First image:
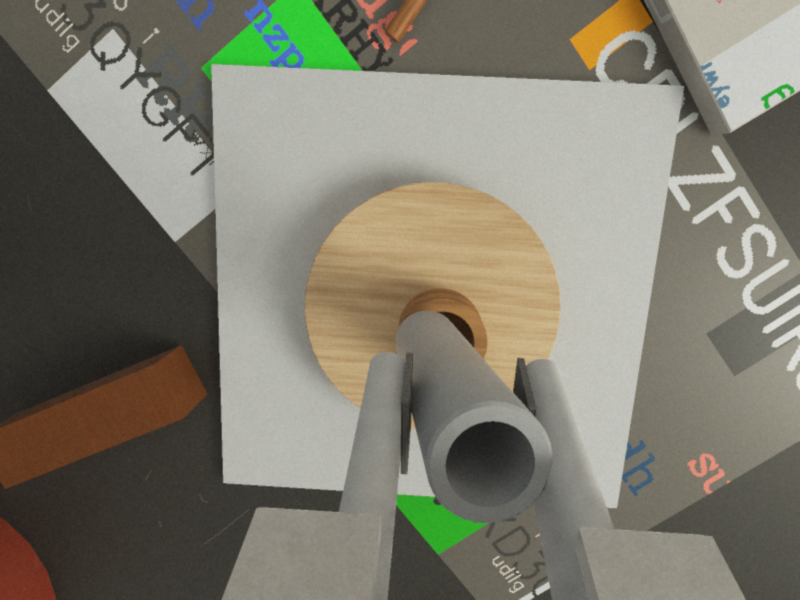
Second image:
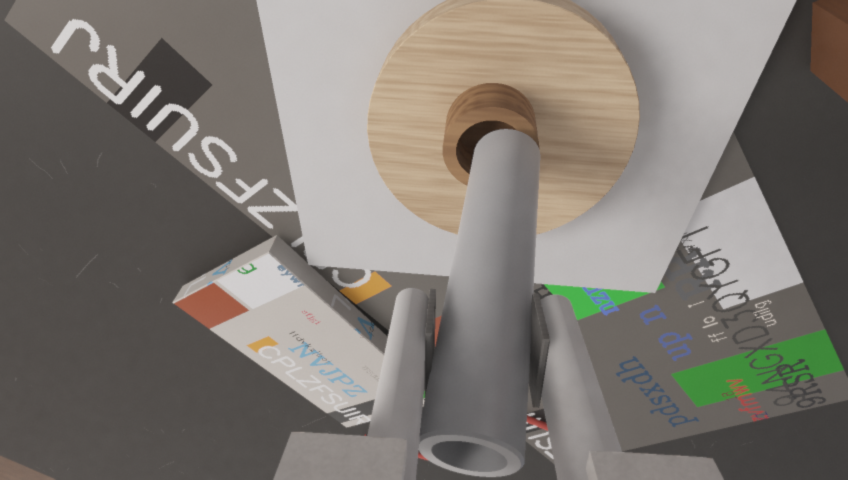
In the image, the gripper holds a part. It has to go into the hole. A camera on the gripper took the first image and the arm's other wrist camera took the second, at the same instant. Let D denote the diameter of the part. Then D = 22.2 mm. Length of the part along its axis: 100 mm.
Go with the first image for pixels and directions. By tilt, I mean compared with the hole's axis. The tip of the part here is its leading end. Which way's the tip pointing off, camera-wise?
Away from the camera.
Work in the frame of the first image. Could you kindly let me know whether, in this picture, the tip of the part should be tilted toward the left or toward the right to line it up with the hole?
The tip should be tilted toward the right.
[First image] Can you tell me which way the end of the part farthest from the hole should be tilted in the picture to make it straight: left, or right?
Left
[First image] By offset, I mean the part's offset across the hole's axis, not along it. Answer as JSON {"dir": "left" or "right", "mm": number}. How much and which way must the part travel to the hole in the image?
{"dir": "right", "mm": 5.4}
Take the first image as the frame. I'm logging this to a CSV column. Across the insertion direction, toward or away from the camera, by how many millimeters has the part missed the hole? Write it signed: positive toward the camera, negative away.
1.6
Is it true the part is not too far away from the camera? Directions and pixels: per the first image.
Yes
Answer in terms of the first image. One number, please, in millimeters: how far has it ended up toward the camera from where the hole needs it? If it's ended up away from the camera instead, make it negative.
+1.6 mm
